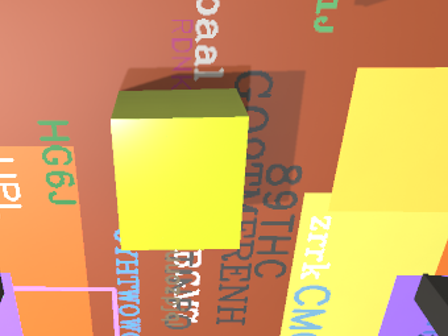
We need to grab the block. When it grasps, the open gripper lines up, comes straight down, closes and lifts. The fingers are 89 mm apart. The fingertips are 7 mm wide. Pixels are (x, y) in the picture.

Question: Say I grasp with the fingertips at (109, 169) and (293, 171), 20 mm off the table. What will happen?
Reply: It's held firmly, and lifts cleanly.
